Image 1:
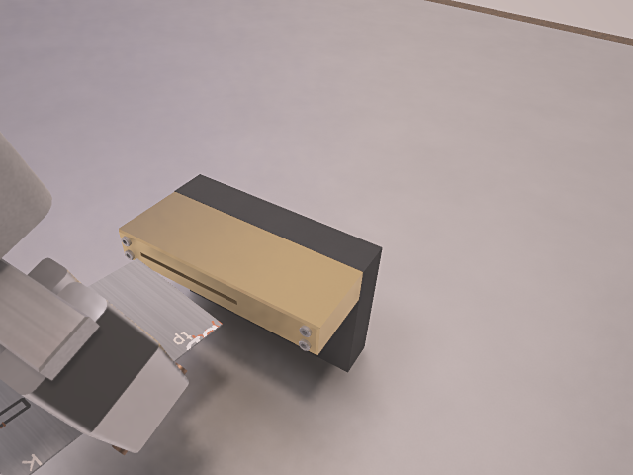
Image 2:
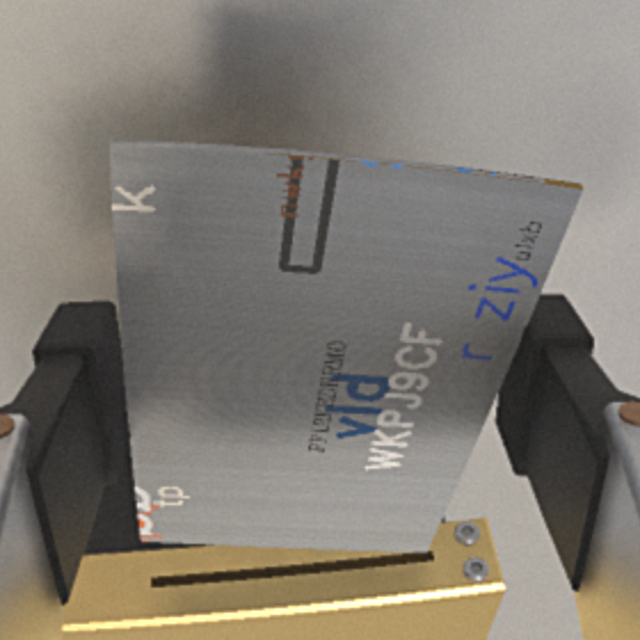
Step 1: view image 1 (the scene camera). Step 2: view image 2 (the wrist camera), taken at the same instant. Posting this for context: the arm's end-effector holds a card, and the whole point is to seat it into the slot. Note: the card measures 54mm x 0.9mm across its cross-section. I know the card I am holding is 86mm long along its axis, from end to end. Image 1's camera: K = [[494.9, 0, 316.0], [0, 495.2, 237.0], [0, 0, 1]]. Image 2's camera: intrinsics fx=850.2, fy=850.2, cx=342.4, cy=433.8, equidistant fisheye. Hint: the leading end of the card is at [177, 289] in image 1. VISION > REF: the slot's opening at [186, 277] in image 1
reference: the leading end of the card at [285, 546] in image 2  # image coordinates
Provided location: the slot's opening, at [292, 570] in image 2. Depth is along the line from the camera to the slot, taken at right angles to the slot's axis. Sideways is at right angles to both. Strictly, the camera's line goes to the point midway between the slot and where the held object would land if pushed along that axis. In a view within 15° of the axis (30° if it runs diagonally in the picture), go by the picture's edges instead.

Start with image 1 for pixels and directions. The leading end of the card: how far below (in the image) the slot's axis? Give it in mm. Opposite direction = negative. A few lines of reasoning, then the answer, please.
Leading end at [177, 289], slot at [186, 277]
Gap along the axis ≈ 6.9 mm
Pushed straight in, it lands at [188, 280]
Its miss has a component of 3.7 px down in the image
Scale that way ≈ 2.28 px/mm
Offset = 3.7 / 2.28 = 1.6 mm
=> 1.6
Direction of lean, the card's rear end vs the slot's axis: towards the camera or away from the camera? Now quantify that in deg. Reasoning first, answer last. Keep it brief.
Leading end at [177, 289]
50 mm back along its center line: [70, 361]
If it were straight, that would be at [81, 372]
The difference has a component of 1.7 px away from the camera
At about 0.81 px/mm, that's 1.7 / 0.81 = 2.1 mm
Its rear end leans asin(2.1 / 50) = 2° that way, so its leading end points towards the camera
=> away, 2°
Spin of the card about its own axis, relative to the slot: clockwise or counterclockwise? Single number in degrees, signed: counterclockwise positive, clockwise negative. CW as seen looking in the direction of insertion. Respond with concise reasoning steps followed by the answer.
Across its leading end, its midline runs from [139, 260] to [219, 322]
Matched to the slot, that would run from [140, 263] to [219, 318]
So it's rolled about 5° clockwise
=> -5
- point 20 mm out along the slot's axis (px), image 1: [153, 305]
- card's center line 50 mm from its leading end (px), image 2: [316, 370]
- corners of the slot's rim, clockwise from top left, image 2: [150, 577], [432, 550], [434, 560], [150, 588]
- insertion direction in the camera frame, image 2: [-0.02, 0.62, 0.78]
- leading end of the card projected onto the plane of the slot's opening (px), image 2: [286, 564]
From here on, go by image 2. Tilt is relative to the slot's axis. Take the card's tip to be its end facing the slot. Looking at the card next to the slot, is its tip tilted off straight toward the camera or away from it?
Its tip is tilted off away from the camera.
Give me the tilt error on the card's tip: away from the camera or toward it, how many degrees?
Away from the camera, 2°
